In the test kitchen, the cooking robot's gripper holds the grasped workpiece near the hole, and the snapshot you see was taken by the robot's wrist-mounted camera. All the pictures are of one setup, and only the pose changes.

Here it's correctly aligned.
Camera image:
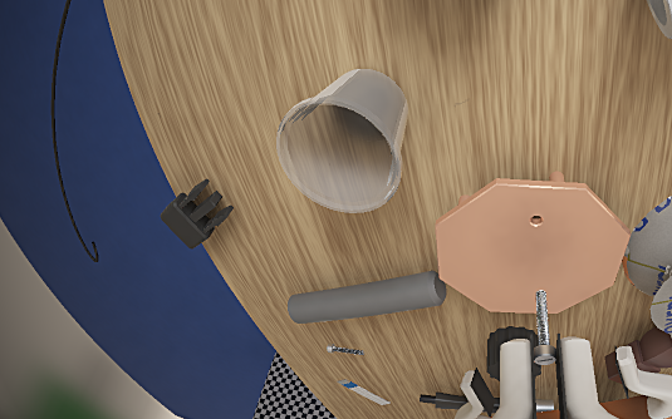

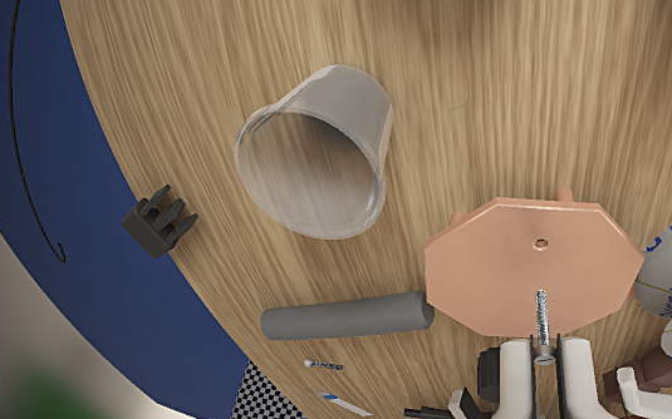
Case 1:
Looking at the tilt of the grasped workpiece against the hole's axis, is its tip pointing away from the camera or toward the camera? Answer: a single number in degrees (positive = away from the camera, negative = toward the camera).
1.7
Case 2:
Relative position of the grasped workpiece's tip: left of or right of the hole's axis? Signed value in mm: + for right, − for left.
-1.2
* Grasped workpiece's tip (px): (540,293)
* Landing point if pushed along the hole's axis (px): (538,260)

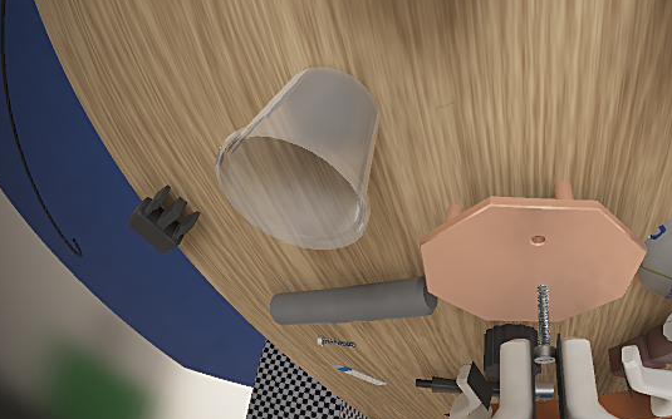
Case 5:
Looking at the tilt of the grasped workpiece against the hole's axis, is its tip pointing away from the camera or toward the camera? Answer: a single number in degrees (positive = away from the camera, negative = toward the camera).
0.1
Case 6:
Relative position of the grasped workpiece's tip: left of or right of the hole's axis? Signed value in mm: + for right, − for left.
0.4
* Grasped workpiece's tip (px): (542,286)
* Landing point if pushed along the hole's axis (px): (540,253)

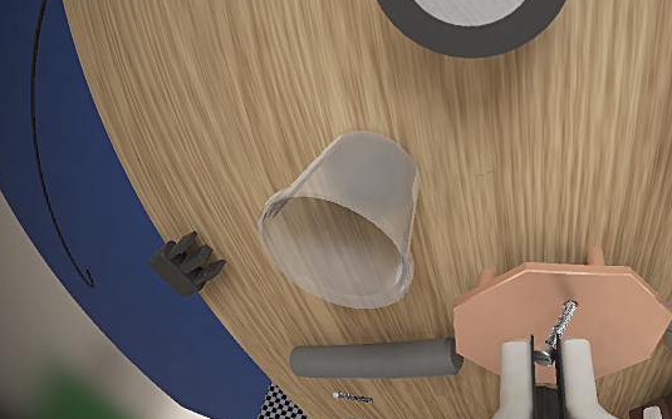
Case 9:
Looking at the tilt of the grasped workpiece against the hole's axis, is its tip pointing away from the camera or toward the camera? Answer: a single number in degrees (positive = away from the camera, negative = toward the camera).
14.0
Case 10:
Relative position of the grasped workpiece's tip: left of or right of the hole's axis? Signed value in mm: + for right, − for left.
0.3
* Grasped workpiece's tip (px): (571,305)
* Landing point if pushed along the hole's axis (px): (571,302)
